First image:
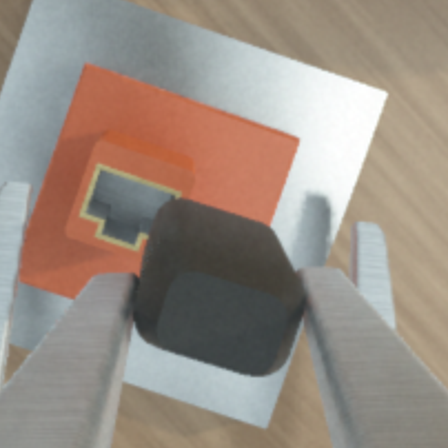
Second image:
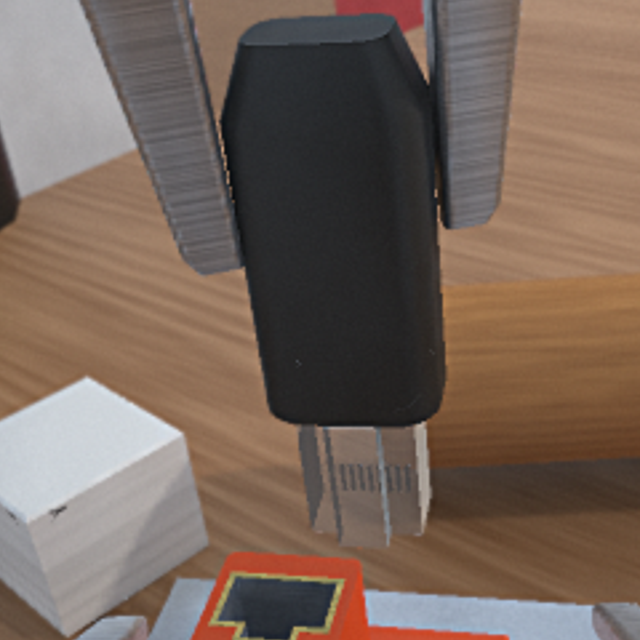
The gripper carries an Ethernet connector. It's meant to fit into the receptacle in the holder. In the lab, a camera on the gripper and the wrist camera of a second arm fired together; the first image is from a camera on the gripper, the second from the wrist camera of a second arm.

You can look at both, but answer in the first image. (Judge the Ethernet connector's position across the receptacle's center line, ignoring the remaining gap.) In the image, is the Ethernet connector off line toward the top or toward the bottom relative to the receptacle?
Toward the bottom
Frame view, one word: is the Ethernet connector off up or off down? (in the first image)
down
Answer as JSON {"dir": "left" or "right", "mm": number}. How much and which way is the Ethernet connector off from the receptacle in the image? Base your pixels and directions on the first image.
{"dir": "right", "mm": 11.5}
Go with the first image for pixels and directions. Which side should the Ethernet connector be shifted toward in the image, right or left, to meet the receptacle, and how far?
Left, 11.5 mm
